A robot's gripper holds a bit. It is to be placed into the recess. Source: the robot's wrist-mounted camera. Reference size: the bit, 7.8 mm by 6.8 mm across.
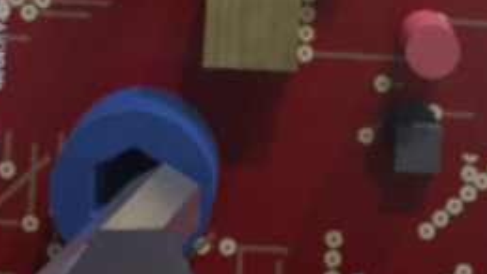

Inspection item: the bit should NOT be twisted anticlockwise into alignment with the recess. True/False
True
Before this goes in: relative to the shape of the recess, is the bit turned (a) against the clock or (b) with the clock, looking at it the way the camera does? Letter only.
a
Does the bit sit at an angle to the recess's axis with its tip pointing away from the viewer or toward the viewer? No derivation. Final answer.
toward
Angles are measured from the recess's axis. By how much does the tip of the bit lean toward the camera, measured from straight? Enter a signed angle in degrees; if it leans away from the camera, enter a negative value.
9.8°
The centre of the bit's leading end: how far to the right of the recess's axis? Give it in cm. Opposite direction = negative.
0.36
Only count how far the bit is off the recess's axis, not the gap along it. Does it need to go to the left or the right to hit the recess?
left
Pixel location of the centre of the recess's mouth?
[131, 192]
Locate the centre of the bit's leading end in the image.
[167, 200]
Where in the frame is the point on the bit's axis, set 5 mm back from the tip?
[149, 221]
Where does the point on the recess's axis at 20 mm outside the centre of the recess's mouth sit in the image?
[105, 264]
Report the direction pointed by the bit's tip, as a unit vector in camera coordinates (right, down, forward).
[0.25, -0.09, 0.96]
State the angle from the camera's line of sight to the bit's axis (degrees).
29.8
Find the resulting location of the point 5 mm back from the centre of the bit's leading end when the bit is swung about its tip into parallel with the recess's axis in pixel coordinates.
[163, 217]
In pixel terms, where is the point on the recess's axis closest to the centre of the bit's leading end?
[129, 198]
